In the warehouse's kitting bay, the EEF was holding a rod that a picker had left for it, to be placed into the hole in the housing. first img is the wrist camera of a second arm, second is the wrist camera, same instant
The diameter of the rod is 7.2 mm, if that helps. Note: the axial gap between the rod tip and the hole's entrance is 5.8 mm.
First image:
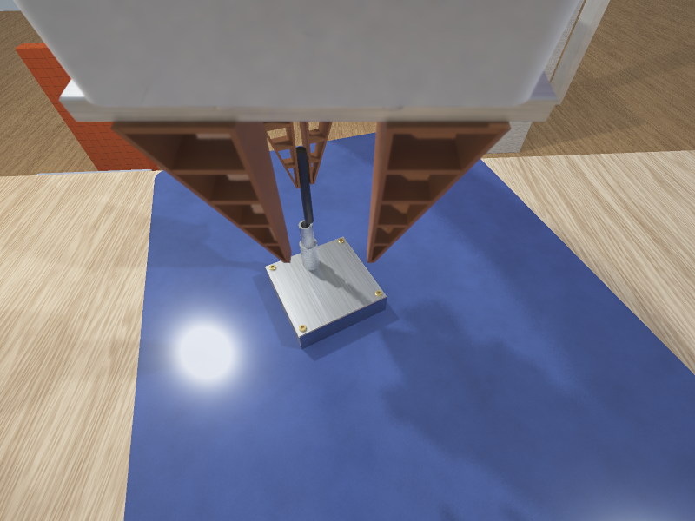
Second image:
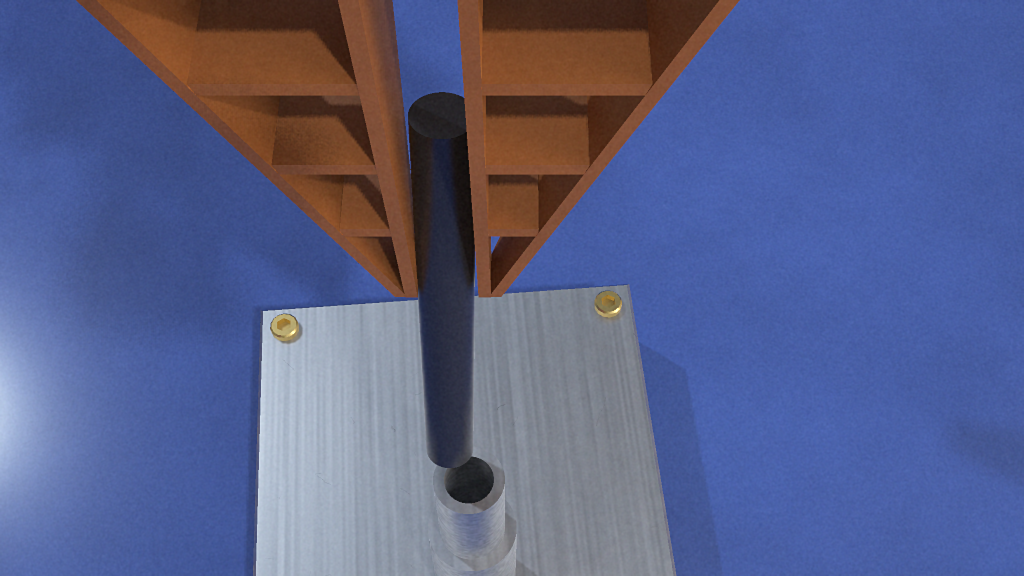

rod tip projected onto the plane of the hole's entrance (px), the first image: [309, 225]
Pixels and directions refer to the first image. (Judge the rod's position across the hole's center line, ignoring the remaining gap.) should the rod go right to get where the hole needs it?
no
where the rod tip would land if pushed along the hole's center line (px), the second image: [451, 462]
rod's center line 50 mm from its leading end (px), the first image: [303, 172]
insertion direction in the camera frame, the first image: [0.01, 0.64, 0.77]
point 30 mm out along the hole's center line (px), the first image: [301, 194]
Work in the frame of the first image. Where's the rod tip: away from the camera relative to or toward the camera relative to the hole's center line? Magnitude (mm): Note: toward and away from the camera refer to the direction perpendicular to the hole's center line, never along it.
toward, 2.2 mm
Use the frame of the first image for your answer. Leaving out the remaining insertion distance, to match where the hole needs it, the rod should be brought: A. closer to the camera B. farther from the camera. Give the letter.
B
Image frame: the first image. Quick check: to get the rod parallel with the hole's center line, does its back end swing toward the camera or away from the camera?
away
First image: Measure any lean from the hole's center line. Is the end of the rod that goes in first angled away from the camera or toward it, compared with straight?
away
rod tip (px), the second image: [449, 447]
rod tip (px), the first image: [309, 220]
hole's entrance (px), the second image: [468, 479]
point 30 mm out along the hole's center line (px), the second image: [463, 394]
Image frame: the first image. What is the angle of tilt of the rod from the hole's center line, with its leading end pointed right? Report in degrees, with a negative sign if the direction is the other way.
0
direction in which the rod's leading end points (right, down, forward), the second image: [-0.03, 0.62, 0.78]
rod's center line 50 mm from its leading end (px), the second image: [444, 228]
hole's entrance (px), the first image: [305, 224]
